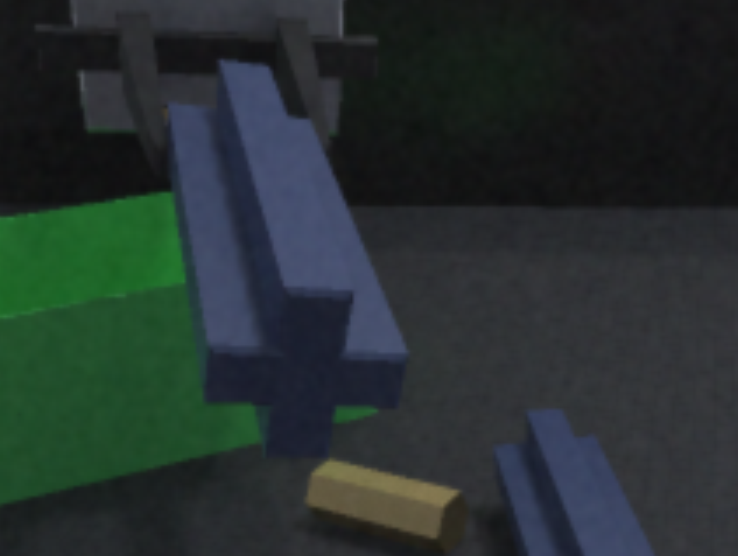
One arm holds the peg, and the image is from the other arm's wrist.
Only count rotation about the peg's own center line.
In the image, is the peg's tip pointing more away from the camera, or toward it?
toward

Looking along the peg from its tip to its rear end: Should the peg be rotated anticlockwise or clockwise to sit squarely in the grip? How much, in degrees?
6 degrees anticlockwise

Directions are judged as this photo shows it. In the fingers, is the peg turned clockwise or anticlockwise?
clockwise

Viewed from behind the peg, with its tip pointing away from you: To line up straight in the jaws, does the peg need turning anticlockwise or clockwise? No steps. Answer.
clockwise

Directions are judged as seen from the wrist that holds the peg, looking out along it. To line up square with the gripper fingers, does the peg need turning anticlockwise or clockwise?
clockwise
